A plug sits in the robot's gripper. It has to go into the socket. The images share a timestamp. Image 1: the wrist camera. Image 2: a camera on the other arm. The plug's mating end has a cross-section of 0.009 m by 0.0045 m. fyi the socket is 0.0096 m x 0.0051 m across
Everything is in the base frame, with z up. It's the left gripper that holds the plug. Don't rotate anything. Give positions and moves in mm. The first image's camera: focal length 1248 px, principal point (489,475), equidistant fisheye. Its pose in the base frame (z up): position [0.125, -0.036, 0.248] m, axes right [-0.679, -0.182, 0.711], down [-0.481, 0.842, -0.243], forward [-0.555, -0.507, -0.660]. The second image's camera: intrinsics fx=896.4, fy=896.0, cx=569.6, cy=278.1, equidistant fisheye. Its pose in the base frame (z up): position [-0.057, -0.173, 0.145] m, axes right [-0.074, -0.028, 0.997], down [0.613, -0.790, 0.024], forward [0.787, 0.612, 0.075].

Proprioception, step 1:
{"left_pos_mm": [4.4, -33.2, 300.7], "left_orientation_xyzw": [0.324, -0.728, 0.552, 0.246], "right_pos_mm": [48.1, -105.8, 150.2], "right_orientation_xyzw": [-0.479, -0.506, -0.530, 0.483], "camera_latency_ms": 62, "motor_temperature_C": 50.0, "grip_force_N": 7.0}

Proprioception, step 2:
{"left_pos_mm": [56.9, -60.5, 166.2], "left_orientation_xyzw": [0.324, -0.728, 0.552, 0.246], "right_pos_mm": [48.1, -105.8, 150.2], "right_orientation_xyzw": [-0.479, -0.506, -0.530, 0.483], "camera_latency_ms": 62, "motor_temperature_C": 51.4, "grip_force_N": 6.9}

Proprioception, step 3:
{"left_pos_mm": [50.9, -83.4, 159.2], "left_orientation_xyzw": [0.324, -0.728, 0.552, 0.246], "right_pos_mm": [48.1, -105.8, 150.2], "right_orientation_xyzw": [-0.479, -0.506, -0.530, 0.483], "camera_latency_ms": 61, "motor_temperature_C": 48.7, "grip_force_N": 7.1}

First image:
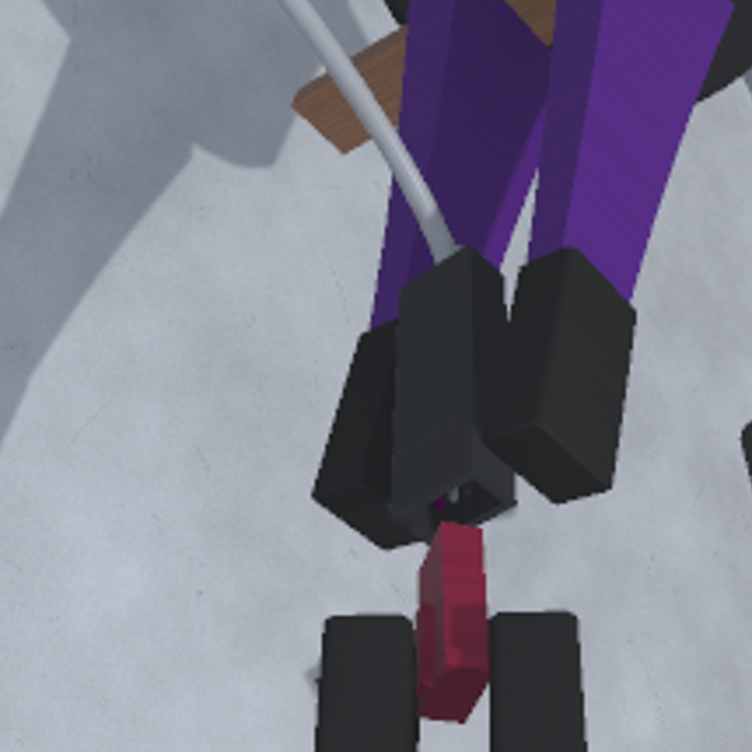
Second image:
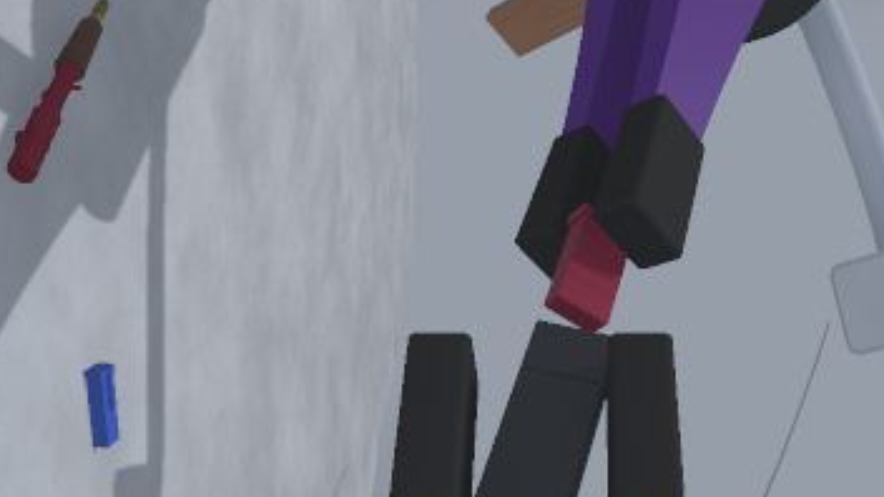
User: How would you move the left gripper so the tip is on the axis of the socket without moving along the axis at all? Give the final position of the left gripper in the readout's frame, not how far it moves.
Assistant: [51.6, -83.8, 160.4]
